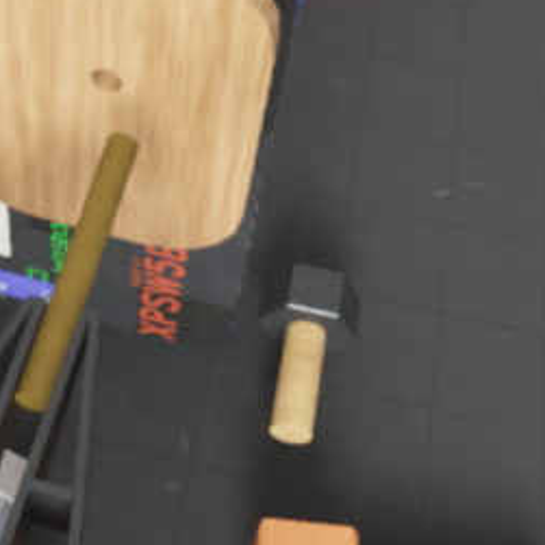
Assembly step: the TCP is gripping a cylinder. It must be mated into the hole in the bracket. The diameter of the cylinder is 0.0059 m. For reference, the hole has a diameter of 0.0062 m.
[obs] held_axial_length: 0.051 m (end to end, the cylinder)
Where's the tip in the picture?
(122, 143)
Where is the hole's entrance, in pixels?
(106, 80)
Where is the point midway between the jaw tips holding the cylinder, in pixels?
(64, 316)
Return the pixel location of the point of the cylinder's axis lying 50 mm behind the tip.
(35, 394)
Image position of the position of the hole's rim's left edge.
(90, 74)
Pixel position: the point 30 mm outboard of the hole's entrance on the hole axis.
(57, 211)
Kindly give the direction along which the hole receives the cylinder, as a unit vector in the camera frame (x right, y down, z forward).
[0.26, -0.73, 0.63]
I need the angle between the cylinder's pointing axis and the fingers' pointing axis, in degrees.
0.0°
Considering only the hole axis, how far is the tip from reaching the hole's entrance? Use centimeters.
1.18 cm
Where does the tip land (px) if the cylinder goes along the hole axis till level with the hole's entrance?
(140, 93)
